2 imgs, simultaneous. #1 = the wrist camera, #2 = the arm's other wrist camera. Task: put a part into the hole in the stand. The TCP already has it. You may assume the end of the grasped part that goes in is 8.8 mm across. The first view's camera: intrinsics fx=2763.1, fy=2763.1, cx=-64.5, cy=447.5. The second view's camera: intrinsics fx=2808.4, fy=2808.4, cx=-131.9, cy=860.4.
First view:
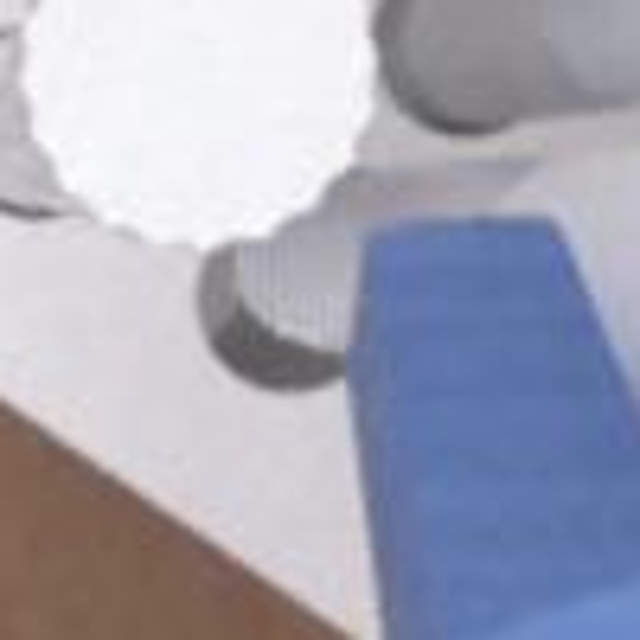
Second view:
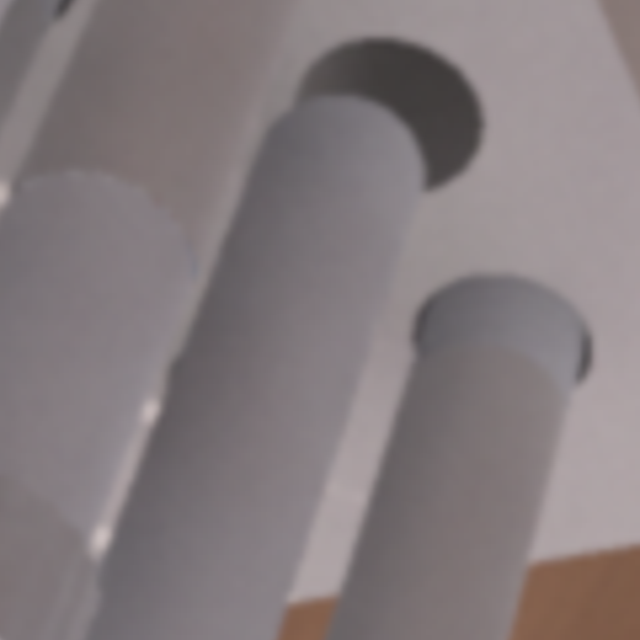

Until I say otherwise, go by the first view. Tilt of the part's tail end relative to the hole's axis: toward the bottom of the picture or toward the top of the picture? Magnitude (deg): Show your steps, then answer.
Leading end at (316, 256)
30 mm back along its center line: (460, 271)
If it were straight, that would be at (460, 271)
The difference has a component of 0.0 px toward the bottom of the picture
At about 25.23 px/mm, that's 0.0 / 25.23 = 0.0 mm
Its tail end leans asin(0.0 / 30) = 0° that way
=> 0°
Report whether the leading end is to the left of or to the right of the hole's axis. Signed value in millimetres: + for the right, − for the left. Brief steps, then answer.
Leading end at (316, 256), hole at (291, 297)
Gap along the axis ≈ 1.8 mm
Pushed straight in, it lands at (309, 255)
Its miss has a component of 17.3 px to the right
Scale that way ≈ 19.37 px/mm
Offset = 17.3 / 19.37 = 0.9 mm
=> 0.9
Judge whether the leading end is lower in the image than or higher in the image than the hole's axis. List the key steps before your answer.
Leading end at (316, 256), hole at (291, 297)
Gap along the axis ≈ 1.8 mm
Pushed straight in, it lands at (309, 255)
Its miss has a component of 41.5 px toward the top of the picture
Scale that way ≈ 19.57 px/mm
Offset = 41.5 / 19.57 = 2.1 mm
=> Higher
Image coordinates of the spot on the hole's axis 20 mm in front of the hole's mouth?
(374, 312)
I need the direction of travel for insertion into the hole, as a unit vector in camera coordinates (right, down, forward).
[-0.05, -0.09, 0.99]
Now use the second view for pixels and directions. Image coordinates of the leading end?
(344, 157)
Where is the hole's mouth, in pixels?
(388, 118)
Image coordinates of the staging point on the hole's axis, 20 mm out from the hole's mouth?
(298, 376)
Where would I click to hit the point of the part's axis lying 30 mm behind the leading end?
(200, 564)
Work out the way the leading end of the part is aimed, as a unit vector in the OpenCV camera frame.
[0.32, -0.77, 0.56]
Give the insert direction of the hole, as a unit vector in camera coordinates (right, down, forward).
[0.32, -0.77, 0.56]
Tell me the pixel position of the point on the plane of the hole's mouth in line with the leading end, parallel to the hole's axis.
(352, 136)
